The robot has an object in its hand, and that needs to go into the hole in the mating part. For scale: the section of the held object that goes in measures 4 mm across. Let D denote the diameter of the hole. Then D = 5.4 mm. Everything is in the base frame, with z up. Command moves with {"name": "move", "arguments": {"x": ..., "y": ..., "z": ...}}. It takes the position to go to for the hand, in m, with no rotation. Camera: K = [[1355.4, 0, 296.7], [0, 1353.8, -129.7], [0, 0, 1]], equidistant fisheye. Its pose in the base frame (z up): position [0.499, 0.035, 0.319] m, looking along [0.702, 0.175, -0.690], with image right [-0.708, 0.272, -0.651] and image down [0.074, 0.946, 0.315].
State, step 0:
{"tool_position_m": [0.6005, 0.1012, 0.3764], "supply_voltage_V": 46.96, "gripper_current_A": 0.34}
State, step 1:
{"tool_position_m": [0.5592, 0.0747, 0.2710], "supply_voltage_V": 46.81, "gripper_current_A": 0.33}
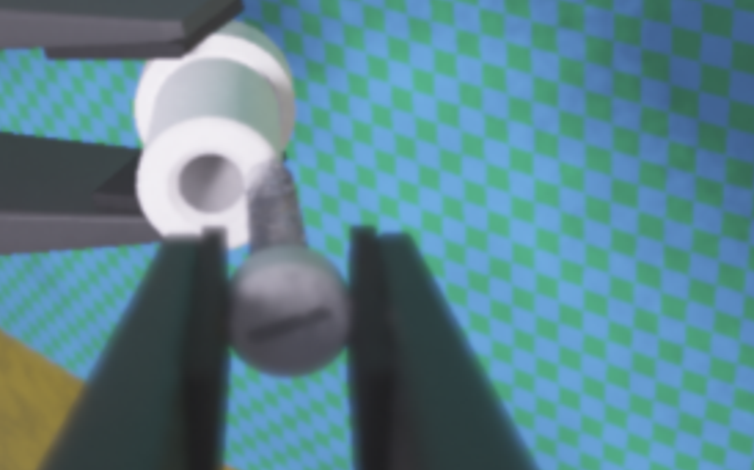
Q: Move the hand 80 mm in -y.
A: {"name": "move", "arguments": {"x": 0.5592, "y": -0.0053, "z": 0.2710}}
